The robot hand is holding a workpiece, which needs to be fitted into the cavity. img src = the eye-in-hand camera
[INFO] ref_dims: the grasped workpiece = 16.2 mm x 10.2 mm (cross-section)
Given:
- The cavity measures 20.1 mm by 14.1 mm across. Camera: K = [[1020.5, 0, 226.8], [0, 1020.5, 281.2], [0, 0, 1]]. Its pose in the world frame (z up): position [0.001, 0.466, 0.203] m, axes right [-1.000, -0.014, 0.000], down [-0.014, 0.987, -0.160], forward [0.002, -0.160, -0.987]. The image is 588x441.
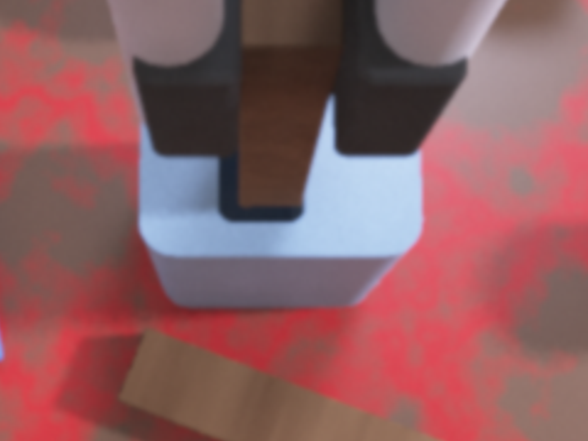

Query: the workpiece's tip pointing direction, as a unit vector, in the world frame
[-0.01, 0.00, -1.00]
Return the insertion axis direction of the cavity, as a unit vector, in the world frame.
[0.00, 0.00, -1.00]
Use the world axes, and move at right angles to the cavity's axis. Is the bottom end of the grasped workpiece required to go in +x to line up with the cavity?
Yes
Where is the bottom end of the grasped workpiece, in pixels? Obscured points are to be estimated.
(270, 157)
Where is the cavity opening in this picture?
(261, 161)
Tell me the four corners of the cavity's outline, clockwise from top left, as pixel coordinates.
(217, 101), (304, 101), (305, 222), (217, 222)
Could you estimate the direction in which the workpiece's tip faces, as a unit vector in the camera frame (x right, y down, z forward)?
[0.01, 0.16, 0.99]
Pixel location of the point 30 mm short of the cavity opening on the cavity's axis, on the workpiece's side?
(268, 99)
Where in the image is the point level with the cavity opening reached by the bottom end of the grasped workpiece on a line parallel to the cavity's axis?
(270, 158)
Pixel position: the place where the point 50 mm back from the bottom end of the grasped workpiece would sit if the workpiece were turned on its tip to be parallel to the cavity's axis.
(288, 33)
